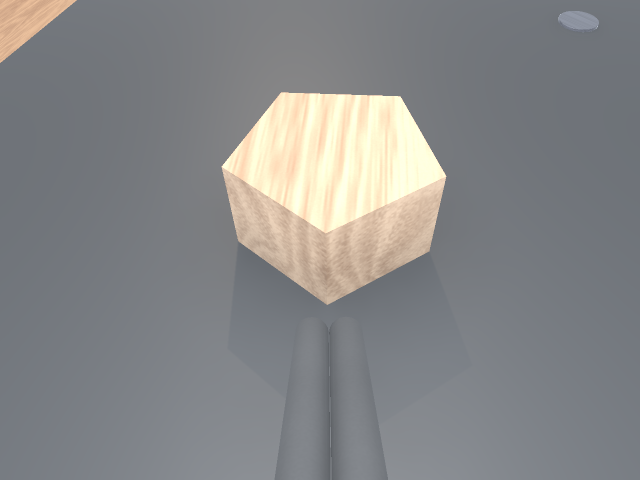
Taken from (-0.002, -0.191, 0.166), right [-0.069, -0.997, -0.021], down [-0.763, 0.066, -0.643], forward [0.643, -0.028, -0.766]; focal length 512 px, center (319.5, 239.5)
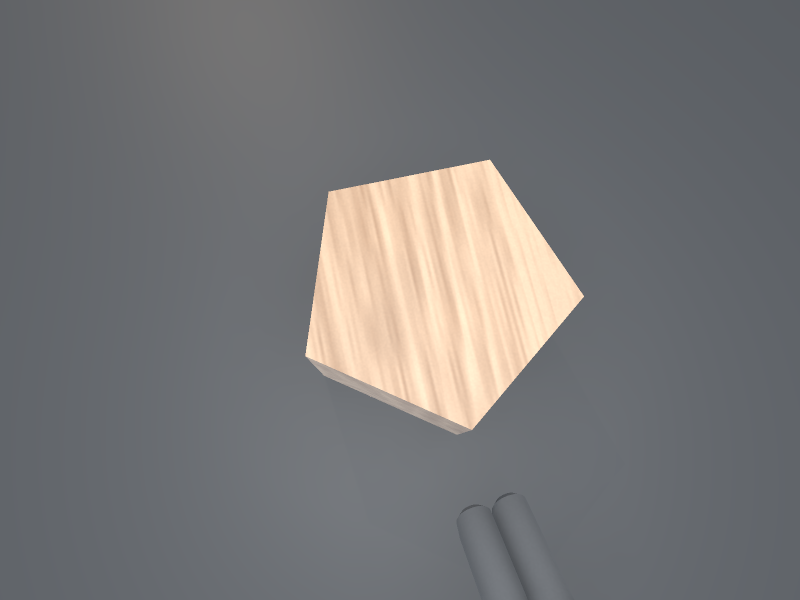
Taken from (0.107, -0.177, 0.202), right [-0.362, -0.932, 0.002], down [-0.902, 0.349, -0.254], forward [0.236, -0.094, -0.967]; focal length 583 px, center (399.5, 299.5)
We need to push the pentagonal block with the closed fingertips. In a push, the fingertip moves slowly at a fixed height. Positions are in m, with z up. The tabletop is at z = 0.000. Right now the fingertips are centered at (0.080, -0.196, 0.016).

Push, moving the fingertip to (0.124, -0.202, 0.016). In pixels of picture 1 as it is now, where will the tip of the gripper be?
(333, 239)

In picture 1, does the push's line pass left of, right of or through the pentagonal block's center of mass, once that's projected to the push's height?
Through it

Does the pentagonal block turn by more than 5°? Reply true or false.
false

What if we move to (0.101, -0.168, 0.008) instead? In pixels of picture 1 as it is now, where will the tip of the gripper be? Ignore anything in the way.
(246, 307)
